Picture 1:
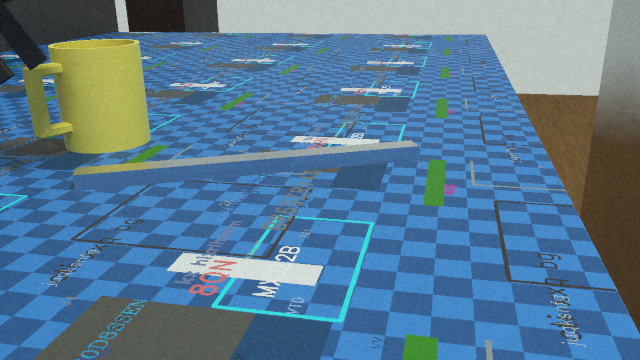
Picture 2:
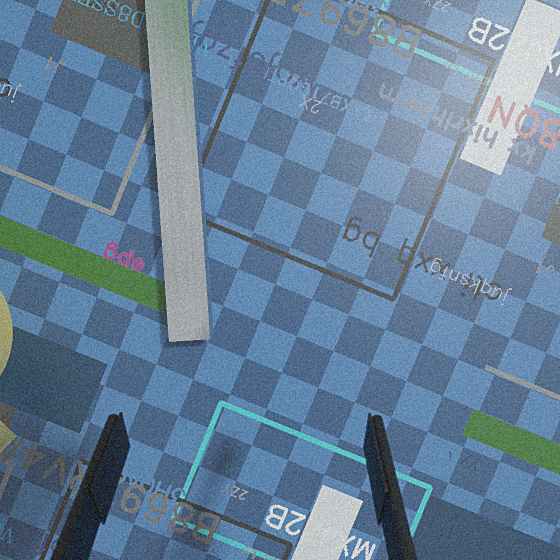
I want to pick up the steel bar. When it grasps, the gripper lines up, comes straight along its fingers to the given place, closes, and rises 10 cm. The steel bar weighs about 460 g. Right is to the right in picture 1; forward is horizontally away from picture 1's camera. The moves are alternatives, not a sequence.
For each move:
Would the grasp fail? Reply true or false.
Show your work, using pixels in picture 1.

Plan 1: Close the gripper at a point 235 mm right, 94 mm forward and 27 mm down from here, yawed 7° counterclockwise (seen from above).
Open fingertips: (364, 76) and (395, 90)
Their height above the table: 63 mm
Way in: clear.
Between the pads: nothing. They close 55 mm short of it.
Answer: true

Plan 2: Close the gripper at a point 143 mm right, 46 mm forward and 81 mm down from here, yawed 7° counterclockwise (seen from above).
Open fingertips: (254, 155) and (271, 181)
Their height above the table: 9 mm
Way in: clear.
The fingers overlap it by 8 mm from their tips.
Width at the pads: 18 mm
Once gripped, the pads press on it head-on.
Weight: about 460 g
Center of mass: (255, 163)
The pads can hold that.
Answer: false
